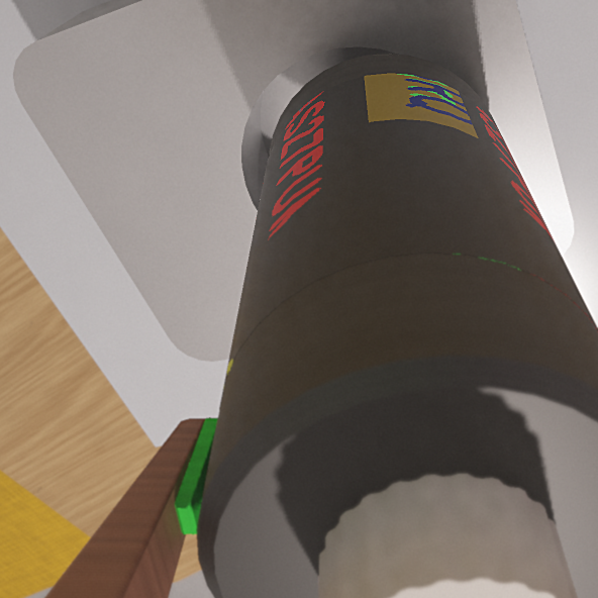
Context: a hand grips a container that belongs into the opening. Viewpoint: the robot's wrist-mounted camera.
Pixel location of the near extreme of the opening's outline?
x=374, y=48
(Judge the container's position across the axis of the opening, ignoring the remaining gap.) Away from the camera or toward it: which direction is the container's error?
Toward the camera.
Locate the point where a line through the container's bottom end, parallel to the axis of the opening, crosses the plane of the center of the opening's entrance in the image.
x=387, y=150
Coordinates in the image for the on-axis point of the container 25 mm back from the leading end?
x=393, y=220
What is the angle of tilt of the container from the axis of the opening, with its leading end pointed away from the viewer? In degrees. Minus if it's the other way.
1
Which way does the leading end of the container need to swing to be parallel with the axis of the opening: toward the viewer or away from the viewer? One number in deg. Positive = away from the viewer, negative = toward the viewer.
-1
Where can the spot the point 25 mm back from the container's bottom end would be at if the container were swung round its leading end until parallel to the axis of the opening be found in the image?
x=382, y=221
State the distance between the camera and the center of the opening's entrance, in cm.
18.1 cm
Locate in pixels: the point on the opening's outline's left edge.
x=241, y=152
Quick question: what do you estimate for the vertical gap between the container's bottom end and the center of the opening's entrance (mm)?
9.9
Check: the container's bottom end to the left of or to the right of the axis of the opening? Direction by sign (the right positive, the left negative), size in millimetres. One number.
5.5
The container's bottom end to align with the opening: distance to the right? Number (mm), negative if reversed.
-5.5
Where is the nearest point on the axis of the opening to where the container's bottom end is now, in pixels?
x=358, y=186
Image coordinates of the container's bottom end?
x=386, y=168
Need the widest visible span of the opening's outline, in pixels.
240
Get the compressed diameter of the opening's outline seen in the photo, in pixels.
221
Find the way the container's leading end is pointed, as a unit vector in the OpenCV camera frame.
[-0.09, -0.54, 0.84]
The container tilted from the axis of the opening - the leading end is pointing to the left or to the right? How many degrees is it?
5° left
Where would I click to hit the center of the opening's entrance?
x=361, y=168
